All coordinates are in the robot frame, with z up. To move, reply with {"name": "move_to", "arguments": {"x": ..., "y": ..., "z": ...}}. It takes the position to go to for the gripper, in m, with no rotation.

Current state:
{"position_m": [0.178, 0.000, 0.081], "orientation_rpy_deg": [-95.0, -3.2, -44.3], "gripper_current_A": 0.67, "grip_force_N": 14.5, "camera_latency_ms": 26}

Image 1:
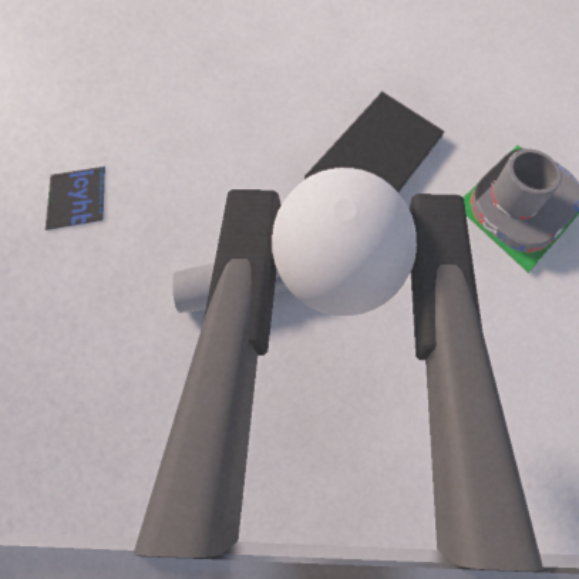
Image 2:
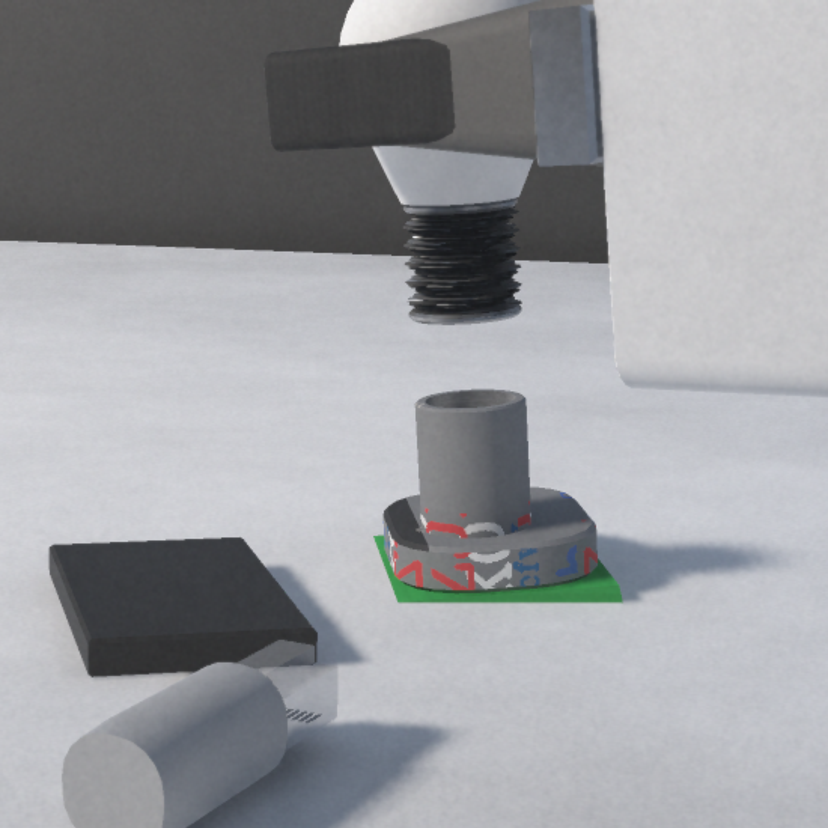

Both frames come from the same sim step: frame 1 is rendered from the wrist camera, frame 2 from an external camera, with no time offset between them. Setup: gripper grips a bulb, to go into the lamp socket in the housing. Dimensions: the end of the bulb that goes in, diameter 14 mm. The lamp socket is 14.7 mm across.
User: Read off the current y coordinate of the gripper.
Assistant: 0.000
